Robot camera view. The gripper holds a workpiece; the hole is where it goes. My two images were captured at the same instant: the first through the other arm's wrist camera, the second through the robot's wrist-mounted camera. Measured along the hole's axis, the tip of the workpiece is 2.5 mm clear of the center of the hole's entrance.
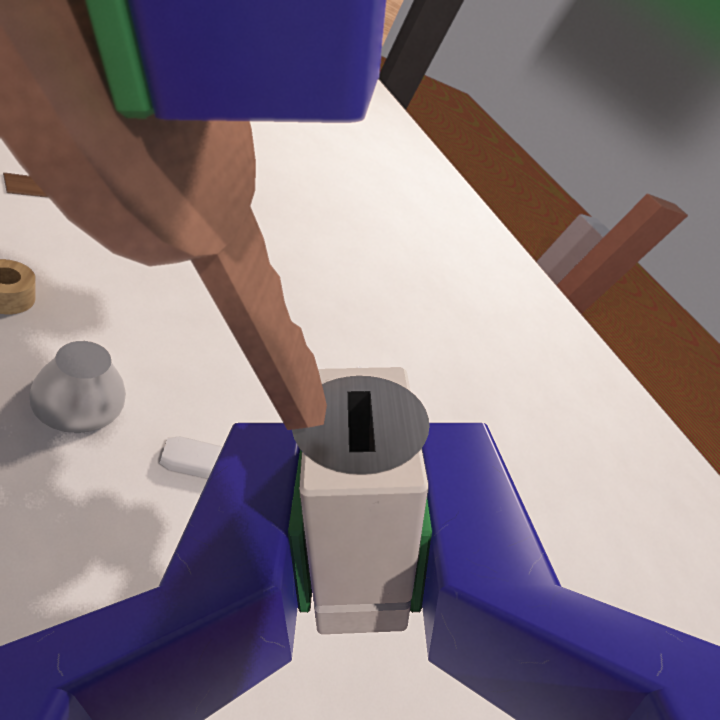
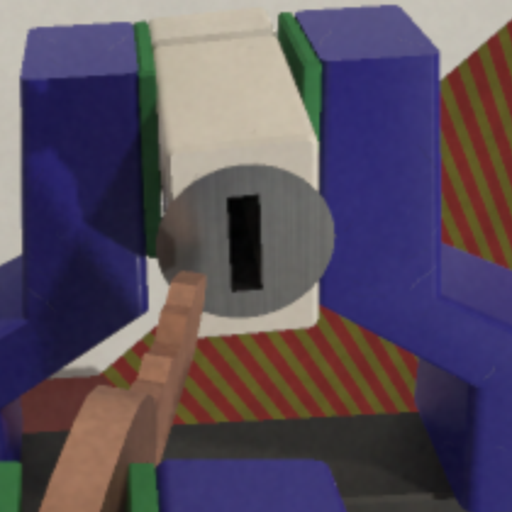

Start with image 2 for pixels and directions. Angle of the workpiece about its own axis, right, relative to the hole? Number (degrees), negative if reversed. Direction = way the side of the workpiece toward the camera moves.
7
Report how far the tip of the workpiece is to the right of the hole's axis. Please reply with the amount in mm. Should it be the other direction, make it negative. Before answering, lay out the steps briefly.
Tip at [193, 285], hole at [245, 244]
Gap along the axis ≈ 2.5 mm
Pushed straight in, it lands at [190, 268]
Its miss has a component of 57.8 px left
Scale that way ≈ 12.56 px/mm
Offset = 57.8 / 12.56 = 4.6 mm
=> -4.6
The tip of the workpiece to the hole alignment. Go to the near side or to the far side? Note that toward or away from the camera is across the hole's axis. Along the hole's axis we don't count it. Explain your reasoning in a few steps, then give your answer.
Image 2: tip at [193, 285], hole at [245, 244]
Image 1: tip at [315, 416], hole at [360, 419]
Let g be the gap along the axis, d the offset away from image 2's camera, and s the offset to the right in image 2
s ≈ -4.6 mm
In image 2 it looks 2.2 mm out along the axis: 0.52 g + 0.85 d + 0.04 s = 2.2
In image 1 it looks 0.3 mm out along the axis: 0.71 g - 0.7 d + 0.11 s = 0.3
Solving: g = 2.4 mm, d = 1.3 mm
=> near side
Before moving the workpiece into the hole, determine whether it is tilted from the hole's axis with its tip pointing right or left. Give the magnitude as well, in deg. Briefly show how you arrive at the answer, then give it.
Tip at [193, 285]
20 mm back along its center line: [134, 459]
If it were straight, that would be at [218, 452]
The difference has a component of 85.0 px left
At about 15.4 px/mm, that's 85.0 / 15.4 = 5.5 mm
Its tail end leans asin(5.5 / 20) = 16° that way, so its tip points right
=> right, 16°
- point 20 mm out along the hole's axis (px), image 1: [361, 236]
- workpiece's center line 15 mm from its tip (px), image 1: [252, 288]
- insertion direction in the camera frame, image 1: [0.00, 0.79, 0.61]
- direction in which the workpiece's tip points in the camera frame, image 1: [0.27, 0.73, 0.63]
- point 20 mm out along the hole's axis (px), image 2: [281, 400]
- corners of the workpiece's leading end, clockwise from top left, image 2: [182, 270], [206, 274], [204, 299], [180, 295]
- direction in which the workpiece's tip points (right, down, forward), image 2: [0.26, -0.58, 0.78]
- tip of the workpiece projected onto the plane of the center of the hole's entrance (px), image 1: [317, 433]
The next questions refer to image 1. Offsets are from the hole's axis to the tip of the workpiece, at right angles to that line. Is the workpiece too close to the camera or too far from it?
Too close
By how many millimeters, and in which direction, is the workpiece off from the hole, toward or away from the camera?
1.7 mm toward the camera
